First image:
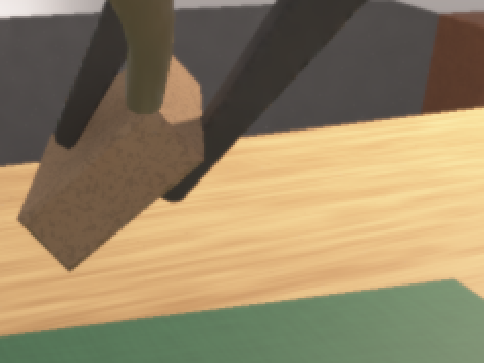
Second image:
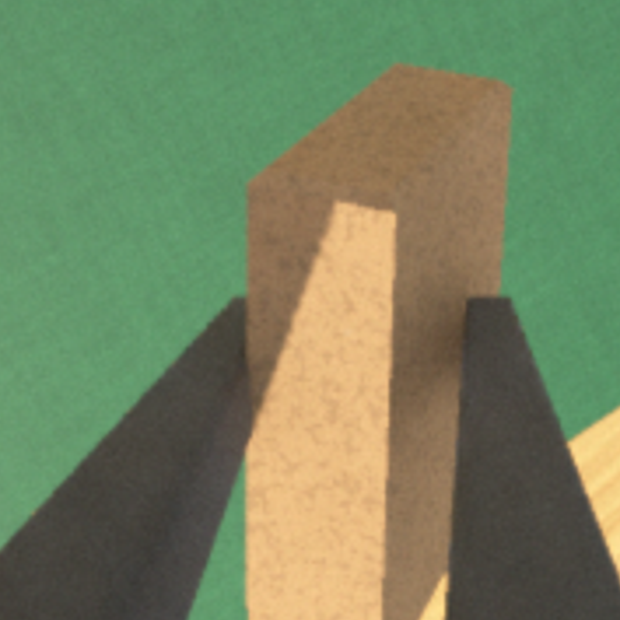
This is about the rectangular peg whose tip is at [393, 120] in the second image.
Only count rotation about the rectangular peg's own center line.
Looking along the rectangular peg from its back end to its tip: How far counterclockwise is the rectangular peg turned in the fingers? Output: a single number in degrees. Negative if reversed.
18
